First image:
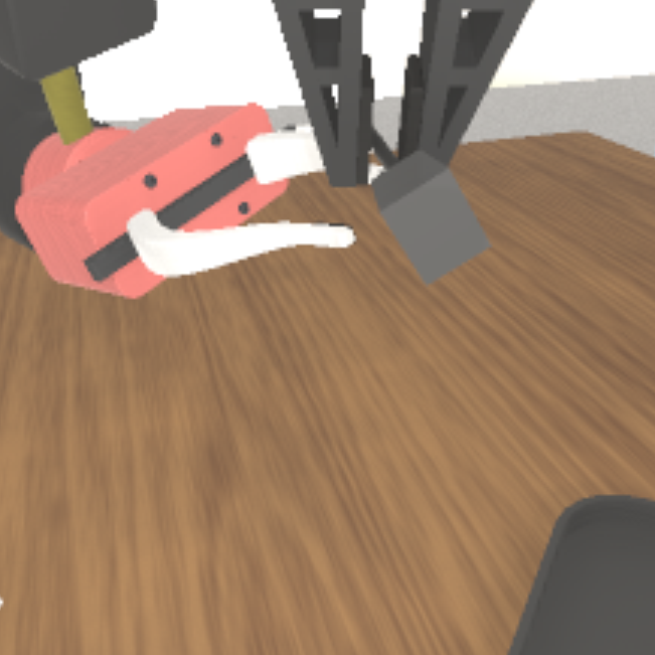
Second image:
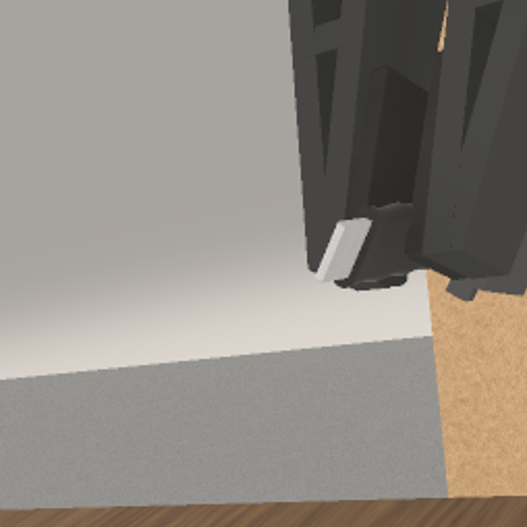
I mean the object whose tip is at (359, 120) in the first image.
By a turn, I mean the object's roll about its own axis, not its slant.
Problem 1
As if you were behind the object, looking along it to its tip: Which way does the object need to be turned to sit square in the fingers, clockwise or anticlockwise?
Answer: clockwise
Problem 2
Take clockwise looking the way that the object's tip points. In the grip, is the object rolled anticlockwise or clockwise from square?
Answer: anticlockwise
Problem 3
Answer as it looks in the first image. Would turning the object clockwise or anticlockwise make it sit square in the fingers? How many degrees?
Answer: 31 deg clockwise
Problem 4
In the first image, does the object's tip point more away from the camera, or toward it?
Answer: away
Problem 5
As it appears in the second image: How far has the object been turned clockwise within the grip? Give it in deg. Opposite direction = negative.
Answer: 31
